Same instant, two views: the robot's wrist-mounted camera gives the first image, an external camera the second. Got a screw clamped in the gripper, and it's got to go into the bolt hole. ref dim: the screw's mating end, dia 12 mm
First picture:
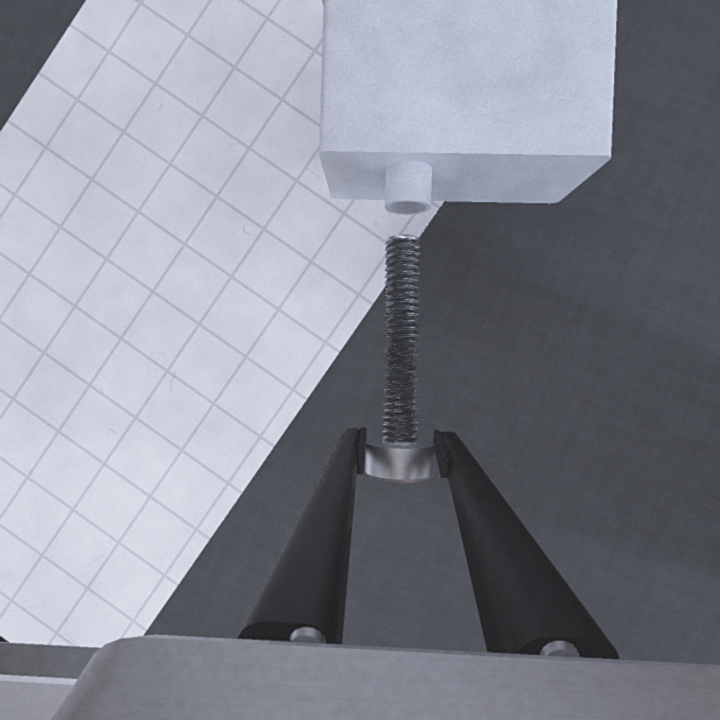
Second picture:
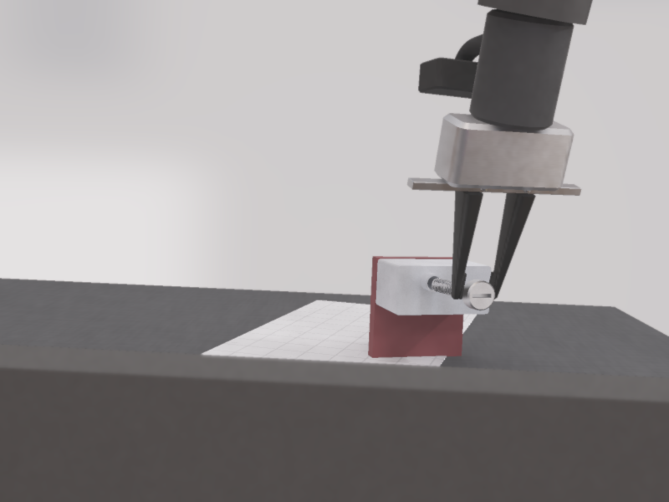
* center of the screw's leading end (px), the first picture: [402, 239]
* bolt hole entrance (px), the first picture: [407, 207]
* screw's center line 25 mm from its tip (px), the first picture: [401, 314]
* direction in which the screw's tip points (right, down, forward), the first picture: [0.02, -1.00, 0.02]
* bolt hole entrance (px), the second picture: [434, 283]
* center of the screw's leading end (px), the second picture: [437, 284]
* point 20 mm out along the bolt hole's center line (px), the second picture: [443, 286]
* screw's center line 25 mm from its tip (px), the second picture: [450, 288]
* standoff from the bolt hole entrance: 11 mm
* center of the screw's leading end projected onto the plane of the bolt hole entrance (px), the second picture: [432, 283]
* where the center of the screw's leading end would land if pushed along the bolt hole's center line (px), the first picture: [403, 207]
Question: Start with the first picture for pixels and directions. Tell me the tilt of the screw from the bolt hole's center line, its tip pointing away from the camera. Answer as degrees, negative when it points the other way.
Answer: 2
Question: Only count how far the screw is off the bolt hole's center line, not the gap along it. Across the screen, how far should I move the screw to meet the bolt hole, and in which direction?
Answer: 1 mm to the right
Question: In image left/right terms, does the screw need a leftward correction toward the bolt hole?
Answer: No
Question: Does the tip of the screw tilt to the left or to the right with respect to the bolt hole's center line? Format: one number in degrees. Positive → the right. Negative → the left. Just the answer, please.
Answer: -1
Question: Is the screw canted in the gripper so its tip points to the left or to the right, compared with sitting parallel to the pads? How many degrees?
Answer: 1° left
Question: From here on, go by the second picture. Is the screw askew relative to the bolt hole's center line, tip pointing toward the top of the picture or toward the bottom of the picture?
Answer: down
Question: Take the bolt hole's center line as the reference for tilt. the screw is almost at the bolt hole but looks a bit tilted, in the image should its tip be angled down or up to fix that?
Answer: its tip should be angled up.
